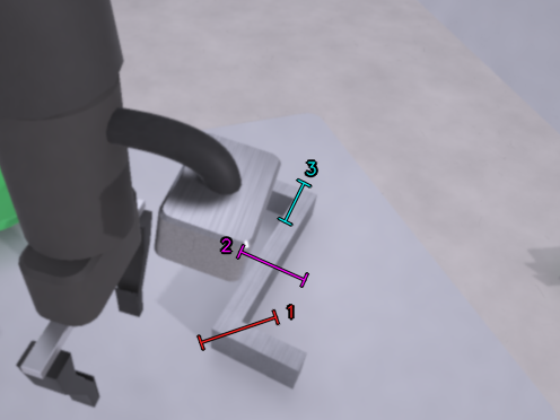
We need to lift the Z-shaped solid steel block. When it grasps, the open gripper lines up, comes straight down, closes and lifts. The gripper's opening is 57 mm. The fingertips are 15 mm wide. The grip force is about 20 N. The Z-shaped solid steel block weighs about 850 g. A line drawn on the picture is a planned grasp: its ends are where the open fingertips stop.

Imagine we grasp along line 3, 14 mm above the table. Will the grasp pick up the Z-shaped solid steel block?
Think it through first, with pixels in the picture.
Open fingertips: (285, 221) and (304, 183)
Way in: a finger hits the Z-shaped solid steel block at (294, 215).
Answer: No
